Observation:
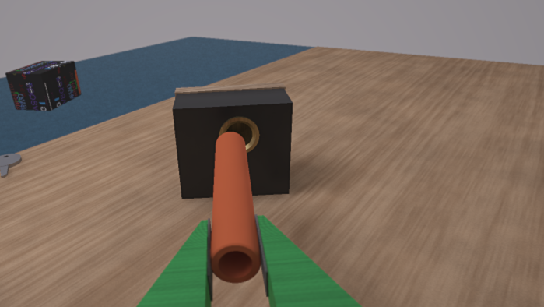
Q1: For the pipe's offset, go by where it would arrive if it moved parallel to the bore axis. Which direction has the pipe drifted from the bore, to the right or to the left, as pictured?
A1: It has drifted to the left.
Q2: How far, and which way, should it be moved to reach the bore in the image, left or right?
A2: 6.0 mm right
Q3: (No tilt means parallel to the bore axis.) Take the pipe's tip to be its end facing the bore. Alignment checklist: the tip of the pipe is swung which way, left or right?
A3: right
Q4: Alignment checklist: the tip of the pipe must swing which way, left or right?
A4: left
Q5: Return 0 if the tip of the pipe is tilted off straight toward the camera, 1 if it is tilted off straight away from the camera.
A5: 1
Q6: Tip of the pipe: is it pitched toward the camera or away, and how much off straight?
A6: Away, 2°
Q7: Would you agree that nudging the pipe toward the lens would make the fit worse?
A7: Yes
